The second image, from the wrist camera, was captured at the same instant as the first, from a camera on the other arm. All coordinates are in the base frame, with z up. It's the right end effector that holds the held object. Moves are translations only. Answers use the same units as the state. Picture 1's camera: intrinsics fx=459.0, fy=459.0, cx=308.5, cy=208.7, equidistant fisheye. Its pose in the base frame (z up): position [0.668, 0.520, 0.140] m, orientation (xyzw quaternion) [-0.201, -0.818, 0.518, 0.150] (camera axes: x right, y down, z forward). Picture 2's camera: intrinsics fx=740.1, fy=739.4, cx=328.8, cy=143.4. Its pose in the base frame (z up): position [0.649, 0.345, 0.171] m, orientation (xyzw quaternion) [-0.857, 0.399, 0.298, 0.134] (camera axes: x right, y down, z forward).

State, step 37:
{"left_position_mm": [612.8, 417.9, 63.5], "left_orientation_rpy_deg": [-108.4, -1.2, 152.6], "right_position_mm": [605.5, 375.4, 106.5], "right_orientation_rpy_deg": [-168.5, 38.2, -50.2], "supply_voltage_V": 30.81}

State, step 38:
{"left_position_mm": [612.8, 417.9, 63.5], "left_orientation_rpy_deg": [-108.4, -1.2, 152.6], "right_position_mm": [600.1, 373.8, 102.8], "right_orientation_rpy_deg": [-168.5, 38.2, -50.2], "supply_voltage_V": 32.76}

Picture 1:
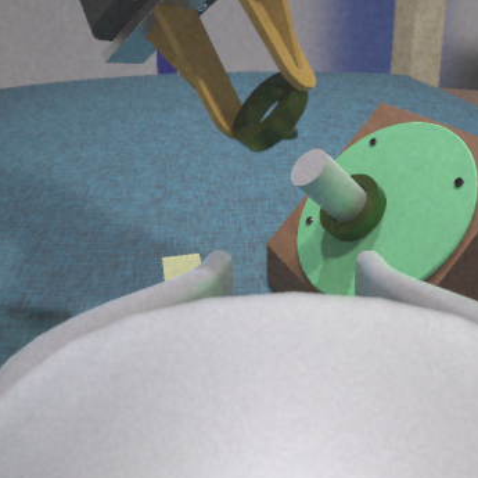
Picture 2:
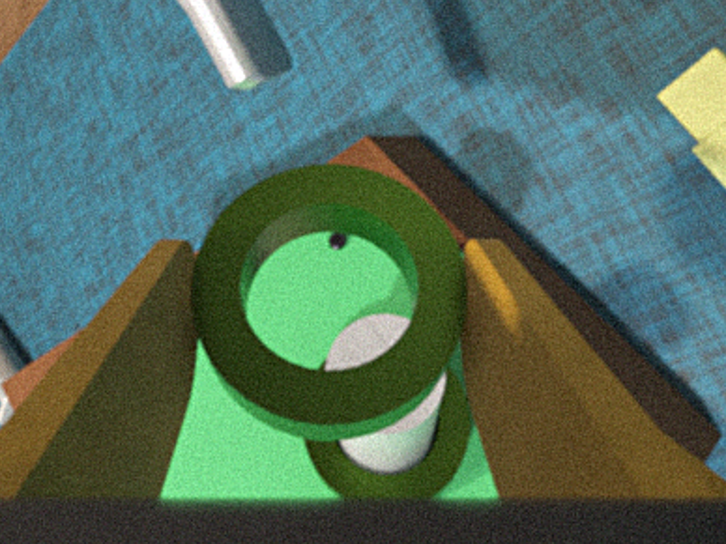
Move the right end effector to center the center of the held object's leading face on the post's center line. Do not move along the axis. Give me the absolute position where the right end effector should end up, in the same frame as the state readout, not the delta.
[603.8, 369.7, 99.0]
